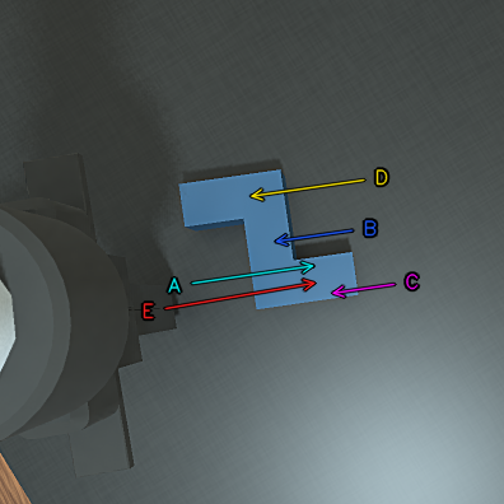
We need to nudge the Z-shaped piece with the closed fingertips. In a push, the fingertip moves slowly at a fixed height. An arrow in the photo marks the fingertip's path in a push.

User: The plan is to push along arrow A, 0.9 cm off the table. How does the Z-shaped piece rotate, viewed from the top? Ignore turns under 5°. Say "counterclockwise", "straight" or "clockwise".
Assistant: counterclockwise
